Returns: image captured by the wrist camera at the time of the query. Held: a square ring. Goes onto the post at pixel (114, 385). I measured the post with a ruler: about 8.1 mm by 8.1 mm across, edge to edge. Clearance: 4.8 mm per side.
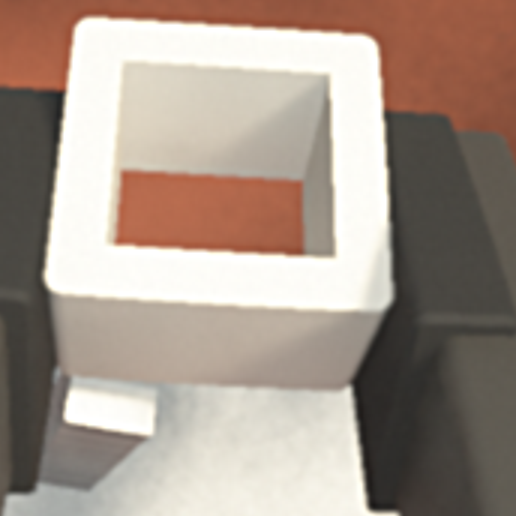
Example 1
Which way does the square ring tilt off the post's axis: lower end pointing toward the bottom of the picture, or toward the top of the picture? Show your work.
Lower end at (209, 256)
10 mm back along its center line: (217, 202)
If it were straight, that would be at (236, 217)
The difference has a component of 15.1 px toward the top of the picture
At about 10.91 px/mm, that's 15.1 / 10.91 = 1.4 mm
Its top leans asin(1.4 / 10) = 8° that way, so its lower end points toward the bottom of the picture
=> Down

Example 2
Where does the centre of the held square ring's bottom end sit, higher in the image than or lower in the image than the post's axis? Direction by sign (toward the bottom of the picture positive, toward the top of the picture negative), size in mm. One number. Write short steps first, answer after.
Lower end at (209, 256), post at (114, 385)
Gap along the axis ≈ 6.3 mm
Pushed straight on, it lands at (194, 276)
Its miss has a component of 112.5 px toward the top of the picture
Scale that way ≈ 10.03 px/mm
Offset = 112.5 / 10.03 = 11.2 mm
=> -11.2

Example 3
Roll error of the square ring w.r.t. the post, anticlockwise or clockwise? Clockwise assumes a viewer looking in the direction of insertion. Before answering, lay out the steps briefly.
Across its lower end, its midline runs from (69, 246) to (347, 263)
Matched to the post, that would run from (70, 240) to (347, 270)
So it's rolled about 3° anticlockwise
=> Anticlockwise

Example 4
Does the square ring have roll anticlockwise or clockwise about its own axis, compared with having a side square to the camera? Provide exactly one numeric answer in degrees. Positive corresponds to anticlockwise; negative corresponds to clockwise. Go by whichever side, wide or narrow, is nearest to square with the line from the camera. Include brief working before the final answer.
Across its lower end, its midline runs from (69, 246) to (347, 263)
Square to the camera, that would run from (71, 234) to (346, 275)
So it's rolled about 6° anticlockwise
=> 6

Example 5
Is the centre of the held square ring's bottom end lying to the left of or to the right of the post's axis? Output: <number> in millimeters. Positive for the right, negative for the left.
7.8

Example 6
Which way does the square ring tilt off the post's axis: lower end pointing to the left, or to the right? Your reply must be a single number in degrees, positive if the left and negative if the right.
-9
